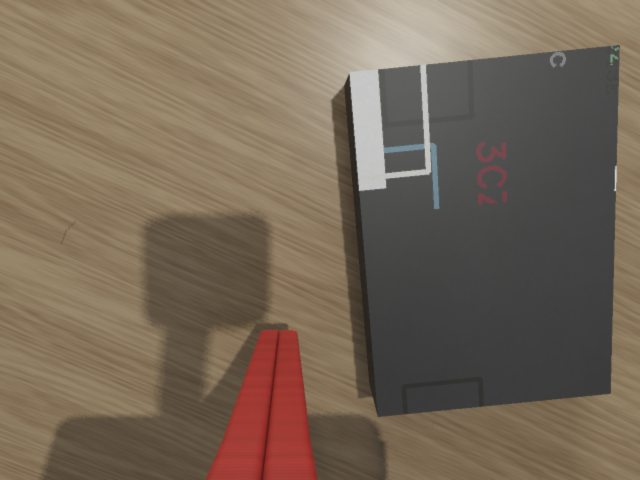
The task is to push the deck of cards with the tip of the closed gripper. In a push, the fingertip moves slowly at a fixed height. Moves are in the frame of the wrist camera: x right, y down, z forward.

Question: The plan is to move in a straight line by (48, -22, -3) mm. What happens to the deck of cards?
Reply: It slides along with almost no turn.

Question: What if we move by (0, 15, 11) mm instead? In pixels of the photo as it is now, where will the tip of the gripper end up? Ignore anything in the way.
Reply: (282, 374)

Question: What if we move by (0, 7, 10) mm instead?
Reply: (282, 352)

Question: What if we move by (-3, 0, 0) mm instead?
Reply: (270, 337)
